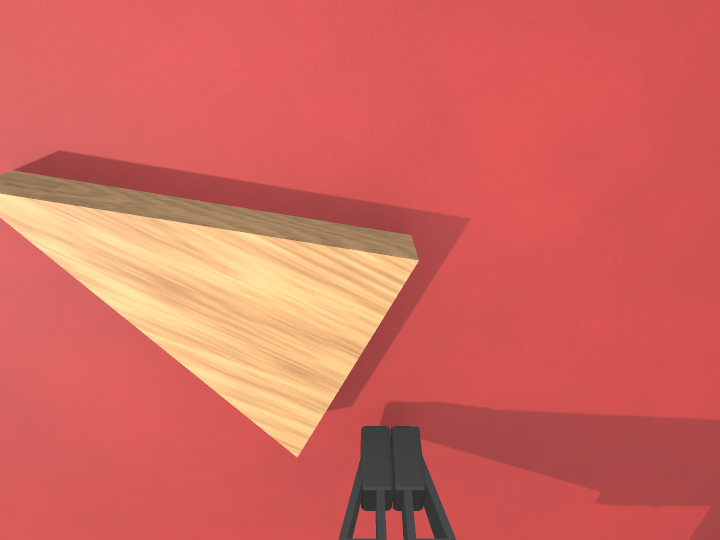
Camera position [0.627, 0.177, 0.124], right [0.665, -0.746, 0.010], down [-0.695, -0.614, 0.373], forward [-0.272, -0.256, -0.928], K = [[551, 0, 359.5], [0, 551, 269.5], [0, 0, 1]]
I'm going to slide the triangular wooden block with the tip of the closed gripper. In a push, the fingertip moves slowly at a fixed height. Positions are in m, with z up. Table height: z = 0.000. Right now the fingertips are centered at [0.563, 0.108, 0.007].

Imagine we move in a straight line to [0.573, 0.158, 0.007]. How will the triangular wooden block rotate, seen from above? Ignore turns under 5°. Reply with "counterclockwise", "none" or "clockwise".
none

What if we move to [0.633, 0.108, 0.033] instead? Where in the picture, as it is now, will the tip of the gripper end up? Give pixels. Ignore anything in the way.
[659, 295]

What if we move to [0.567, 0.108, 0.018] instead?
[405, 457]

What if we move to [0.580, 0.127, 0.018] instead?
[382, 375]
